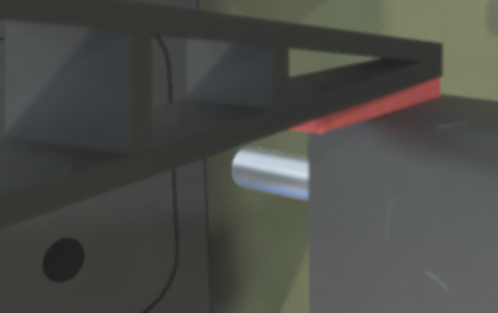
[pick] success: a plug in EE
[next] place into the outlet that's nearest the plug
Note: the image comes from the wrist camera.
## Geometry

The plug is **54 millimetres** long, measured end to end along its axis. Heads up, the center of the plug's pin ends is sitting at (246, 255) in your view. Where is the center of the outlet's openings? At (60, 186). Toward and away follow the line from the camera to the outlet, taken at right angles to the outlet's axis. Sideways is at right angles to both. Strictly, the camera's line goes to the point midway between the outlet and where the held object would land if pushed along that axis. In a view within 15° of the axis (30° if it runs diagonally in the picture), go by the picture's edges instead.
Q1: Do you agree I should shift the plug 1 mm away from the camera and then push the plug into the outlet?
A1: Not yet. Tilt the plug's rear end 4° down in the image and 5° toward the camera, pivoting on its tip. Turn it 3° counterclockwise, as seen from its rear end. Then make that move, and push it straight in.
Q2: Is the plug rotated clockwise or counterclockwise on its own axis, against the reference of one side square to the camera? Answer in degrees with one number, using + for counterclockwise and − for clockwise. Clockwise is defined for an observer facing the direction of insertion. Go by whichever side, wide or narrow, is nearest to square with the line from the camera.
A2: 23
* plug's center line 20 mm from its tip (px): (375, 286)
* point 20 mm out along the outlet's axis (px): (139, 214)
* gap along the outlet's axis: 44 mm
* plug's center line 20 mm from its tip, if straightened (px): (359, 295)
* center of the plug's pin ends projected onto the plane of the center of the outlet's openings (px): (55, 187)
